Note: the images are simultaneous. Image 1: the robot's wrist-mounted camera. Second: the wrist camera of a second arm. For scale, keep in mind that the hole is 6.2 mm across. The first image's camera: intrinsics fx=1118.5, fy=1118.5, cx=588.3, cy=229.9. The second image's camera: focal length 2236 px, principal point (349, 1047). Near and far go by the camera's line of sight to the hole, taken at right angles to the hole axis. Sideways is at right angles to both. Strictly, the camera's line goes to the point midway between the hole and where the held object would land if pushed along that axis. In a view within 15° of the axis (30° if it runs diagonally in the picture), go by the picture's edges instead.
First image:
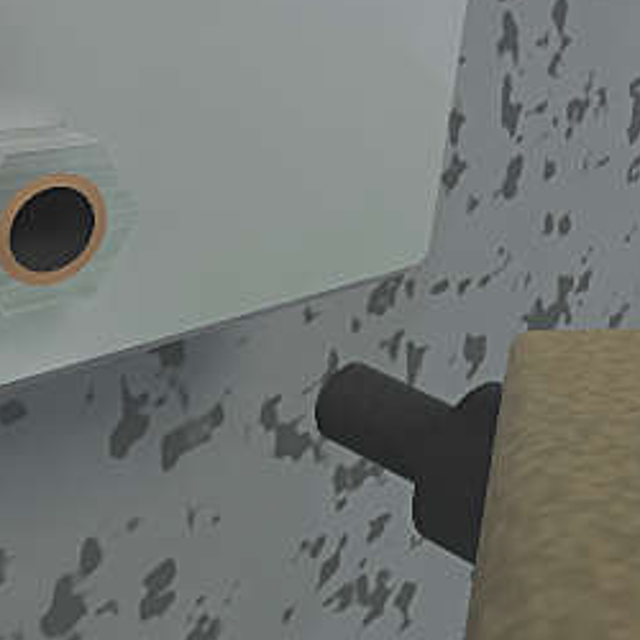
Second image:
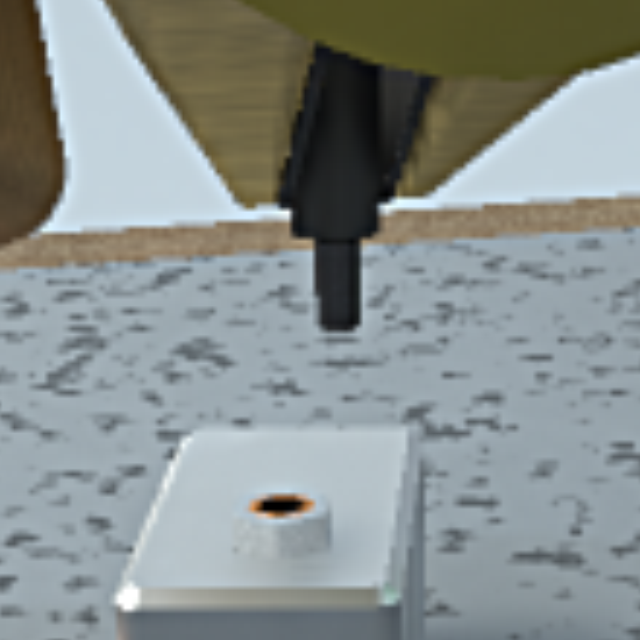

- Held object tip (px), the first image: (335, 395)
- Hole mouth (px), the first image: (52, 229)
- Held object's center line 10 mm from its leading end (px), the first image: (453, 454)
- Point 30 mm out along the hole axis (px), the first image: (379, 406)
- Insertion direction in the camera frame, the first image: [-0.82, -0.32, 0.47]
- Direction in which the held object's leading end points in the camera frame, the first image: [-0.85, -0.31, 0.42]
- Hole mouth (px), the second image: (281, 505)
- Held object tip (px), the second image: (339, 329)
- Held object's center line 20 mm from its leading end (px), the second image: (334, 151)
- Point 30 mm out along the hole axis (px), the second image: (268, 251)
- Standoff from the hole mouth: 19 mm
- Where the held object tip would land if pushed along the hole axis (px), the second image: (344, 482)
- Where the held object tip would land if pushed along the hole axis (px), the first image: (157, 297)
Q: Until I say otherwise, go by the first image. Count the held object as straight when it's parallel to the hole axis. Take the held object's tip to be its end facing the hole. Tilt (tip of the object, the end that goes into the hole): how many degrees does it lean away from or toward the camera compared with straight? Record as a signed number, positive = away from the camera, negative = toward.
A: -2.9°
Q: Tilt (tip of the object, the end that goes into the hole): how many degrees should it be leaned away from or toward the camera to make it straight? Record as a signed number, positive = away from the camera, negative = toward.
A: 2.9°
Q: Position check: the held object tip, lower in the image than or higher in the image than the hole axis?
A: Lower
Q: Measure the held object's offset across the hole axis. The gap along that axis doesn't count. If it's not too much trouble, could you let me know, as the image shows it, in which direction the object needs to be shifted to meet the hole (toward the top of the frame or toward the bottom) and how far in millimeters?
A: Toward the top of the frame, 1 mm
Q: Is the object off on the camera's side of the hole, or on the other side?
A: the other side
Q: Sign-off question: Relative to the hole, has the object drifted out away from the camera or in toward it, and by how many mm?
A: Out away from the camera, 11 mm
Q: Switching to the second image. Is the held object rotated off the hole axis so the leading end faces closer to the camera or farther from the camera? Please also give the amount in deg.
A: 3.4° closer
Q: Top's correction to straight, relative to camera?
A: 3.4° toward the camera.
